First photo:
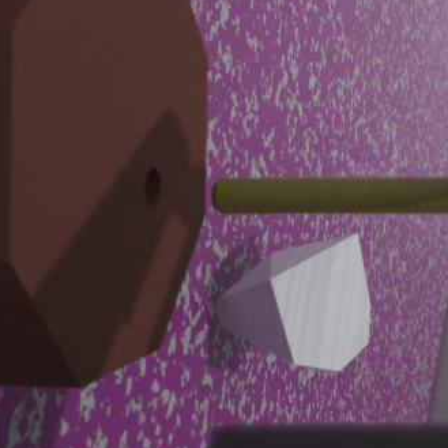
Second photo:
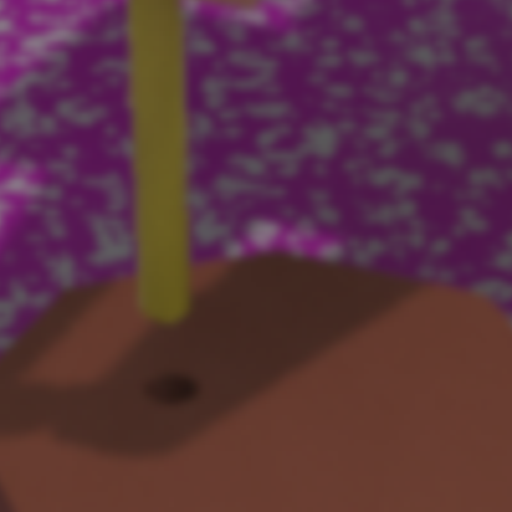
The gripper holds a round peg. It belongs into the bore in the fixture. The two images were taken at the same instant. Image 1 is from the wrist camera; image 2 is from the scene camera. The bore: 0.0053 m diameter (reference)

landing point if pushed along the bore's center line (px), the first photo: (153, 194)
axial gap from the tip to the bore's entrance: 8.2 mm
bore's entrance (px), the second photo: (171, 389)
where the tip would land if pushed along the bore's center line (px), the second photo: (166, 385)
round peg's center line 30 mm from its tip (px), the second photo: (156, 33)

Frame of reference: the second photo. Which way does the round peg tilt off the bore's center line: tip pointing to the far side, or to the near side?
far side

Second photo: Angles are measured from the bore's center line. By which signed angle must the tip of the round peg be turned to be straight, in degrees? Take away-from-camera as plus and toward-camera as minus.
-2°
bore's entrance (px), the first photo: (153, 187)
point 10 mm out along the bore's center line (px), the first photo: (228, 189)

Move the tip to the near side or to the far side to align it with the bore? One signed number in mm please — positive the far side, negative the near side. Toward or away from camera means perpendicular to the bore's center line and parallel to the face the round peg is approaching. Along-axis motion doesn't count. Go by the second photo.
-0.7

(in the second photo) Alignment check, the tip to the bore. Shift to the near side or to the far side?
near side
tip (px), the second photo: (165, 313)
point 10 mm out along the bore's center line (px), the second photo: (170, 300)
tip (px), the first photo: (214, 195)
